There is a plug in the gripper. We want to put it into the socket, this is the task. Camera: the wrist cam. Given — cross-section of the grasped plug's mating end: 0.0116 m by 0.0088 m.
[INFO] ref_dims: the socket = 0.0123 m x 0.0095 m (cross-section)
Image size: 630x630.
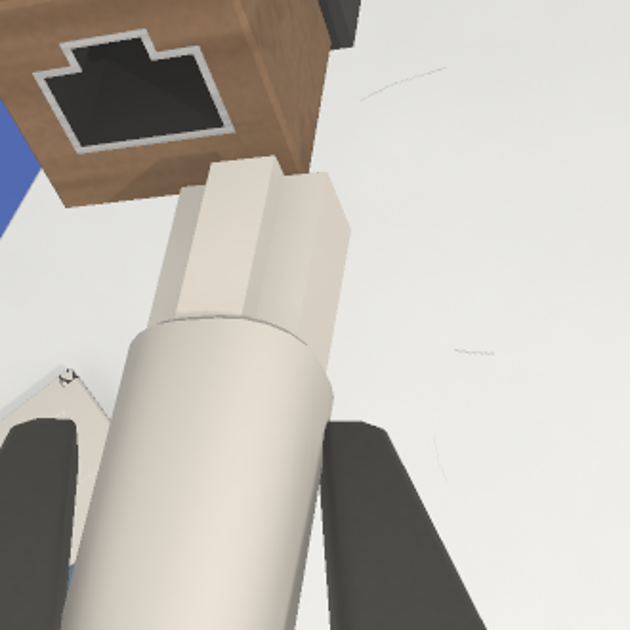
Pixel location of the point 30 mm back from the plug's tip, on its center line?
[193, 558]

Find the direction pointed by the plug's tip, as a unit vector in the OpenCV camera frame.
[0.18, -0.88, 0.44]

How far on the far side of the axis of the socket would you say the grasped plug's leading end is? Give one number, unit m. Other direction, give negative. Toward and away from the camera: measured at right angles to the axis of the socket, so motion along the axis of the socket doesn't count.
0.0020

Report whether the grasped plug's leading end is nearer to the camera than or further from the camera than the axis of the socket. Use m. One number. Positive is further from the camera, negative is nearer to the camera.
0.0020

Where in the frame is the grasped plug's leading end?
[267, 206]

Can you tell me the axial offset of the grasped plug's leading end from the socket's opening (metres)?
0.0052 m

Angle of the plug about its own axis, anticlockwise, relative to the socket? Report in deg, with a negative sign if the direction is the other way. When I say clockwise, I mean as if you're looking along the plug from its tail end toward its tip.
1.0

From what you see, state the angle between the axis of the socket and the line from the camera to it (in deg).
45.6 degrees

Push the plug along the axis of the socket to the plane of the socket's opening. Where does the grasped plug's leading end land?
[276, 155]

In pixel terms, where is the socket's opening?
[134, 102]

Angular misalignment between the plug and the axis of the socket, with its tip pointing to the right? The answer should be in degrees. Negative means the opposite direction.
0.7

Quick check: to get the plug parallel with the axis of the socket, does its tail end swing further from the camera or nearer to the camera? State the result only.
nearer

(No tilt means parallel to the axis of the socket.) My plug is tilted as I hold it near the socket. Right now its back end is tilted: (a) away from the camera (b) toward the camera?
a

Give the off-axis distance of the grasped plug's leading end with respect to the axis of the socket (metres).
0.0117 m
